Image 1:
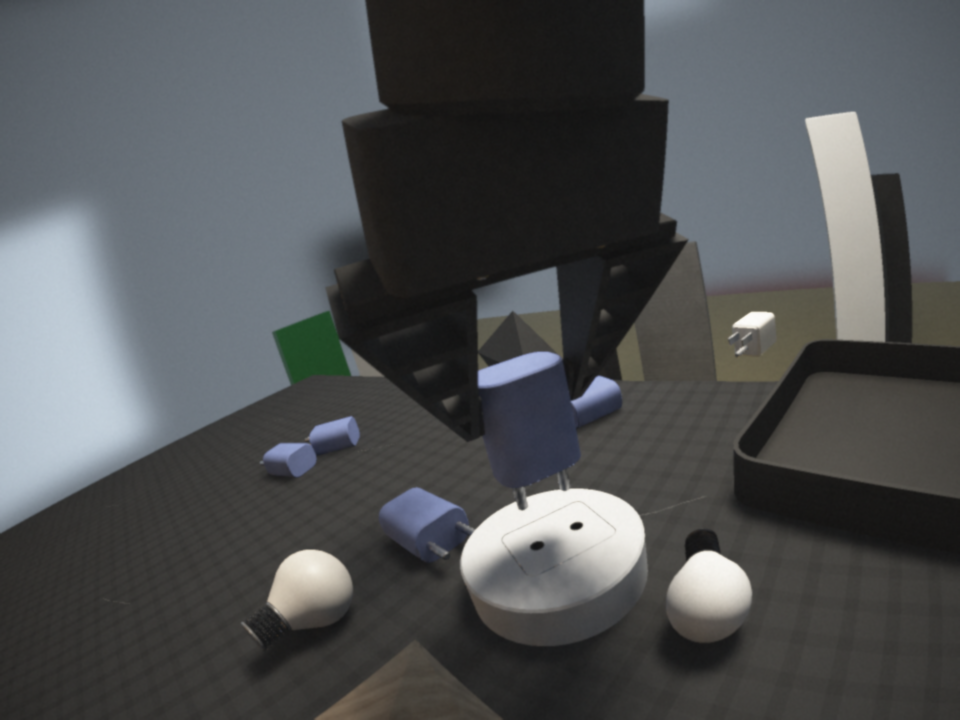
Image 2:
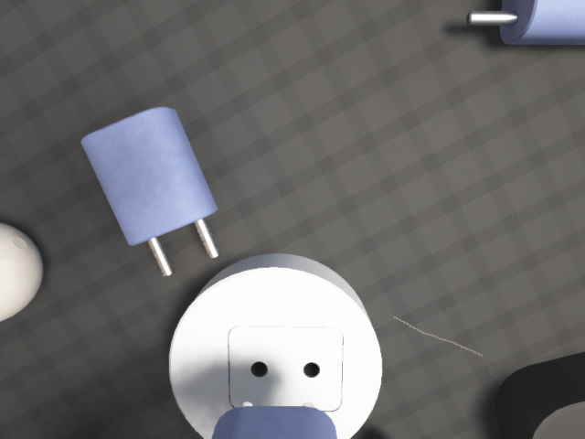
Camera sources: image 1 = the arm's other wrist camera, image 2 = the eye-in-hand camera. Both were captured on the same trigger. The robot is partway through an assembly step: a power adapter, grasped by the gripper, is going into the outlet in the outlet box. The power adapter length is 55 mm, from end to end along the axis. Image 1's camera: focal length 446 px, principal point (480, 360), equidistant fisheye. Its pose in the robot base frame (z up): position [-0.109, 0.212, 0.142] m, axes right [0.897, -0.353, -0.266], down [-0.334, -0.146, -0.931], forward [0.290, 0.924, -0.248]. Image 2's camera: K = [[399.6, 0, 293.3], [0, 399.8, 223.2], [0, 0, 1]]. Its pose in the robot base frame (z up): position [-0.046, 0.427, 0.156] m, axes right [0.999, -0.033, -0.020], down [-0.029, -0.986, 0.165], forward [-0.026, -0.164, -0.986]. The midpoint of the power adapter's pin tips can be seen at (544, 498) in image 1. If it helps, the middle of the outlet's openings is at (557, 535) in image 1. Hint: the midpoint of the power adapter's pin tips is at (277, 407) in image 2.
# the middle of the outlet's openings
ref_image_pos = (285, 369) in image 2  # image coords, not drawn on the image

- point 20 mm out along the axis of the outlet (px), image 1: (547, 498)
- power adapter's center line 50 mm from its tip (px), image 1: (517, 381)
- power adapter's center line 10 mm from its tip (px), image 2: (276, 429)
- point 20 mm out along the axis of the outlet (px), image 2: (282, 403)
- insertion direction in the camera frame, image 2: [0.02, -0.16, 0.99]
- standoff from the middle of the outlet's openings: 21 mm
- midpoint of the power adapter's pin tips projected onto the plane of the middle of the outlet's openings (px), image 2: (281, 371)
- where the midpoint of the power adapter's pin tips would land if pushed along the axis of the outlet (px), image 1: (554, 538)

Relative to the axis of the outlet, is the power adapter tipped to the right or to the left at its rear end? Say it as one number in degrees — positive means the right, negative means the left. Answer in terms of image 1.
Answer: 1.1

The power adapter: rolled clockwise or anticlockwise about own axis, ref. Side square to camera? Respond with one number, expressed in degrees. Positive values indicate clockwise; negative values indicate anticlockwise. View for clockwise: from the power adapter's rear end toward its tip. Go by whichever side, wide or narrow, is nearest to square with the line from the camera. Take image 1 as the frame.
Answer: -19.9

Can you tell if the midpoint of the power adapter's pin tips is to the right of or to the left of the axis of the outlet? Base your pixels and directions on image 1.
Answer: left

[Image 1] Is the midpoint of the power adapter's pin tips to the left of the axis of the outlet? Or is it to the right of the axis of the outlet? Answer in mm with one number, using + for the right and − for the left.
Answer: -1

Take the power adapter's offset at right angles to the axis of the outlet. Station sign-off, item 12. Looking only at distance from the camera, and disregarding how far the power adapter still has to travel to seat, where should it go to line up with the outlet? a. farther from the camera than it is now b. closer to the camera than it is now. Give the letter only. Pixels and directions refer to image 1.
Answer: a

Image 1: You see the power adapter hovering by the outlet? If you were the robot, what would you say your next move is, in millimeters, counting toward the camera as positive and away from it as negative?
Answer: -1 mm
